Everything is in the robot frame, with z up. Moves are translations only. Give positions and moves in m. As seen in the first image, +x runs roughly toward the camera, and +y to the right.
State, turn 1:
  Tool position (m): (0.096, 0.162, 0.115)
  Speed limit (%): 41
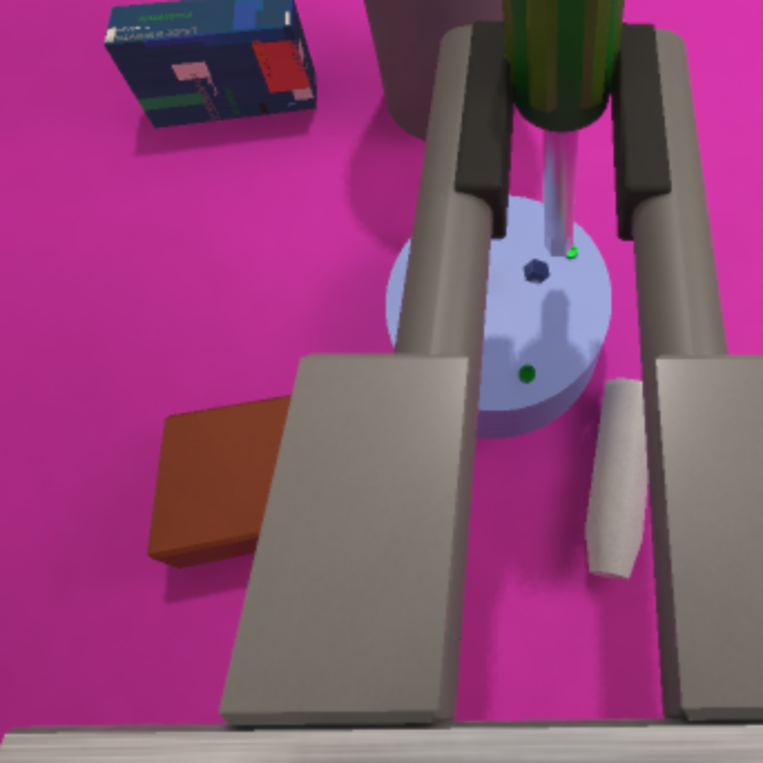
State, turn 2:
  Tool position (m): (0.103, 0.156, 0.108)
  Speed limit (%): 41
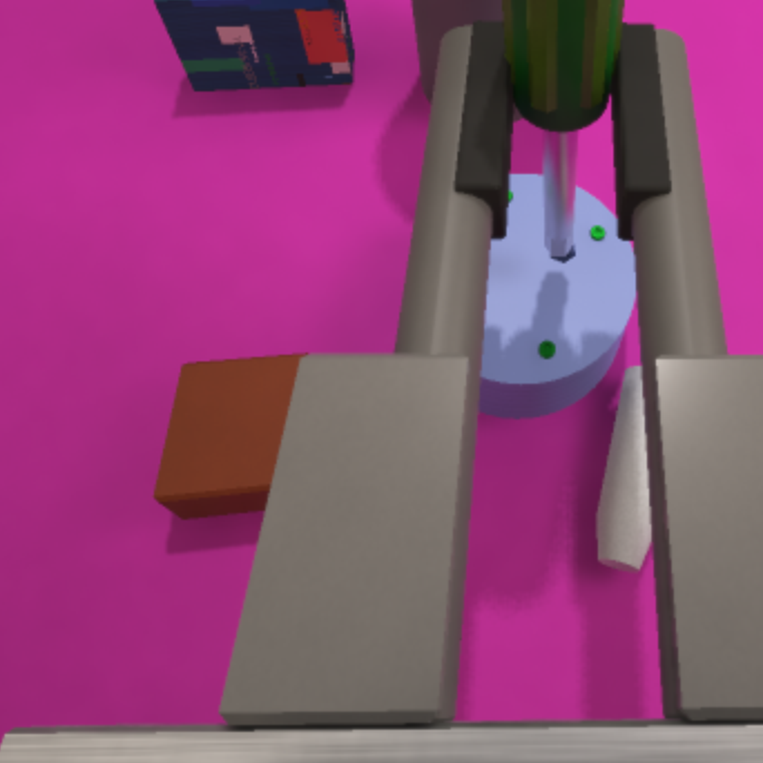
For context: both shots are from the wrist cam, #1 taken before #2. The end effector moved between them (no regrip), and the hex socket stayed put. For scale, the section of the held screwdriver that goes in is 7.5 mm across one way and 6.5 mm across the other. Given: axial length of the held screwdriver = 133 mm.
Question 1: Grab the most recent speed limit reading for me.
41%

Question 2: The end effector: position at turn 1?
(0.096, 0.162, 0.115)
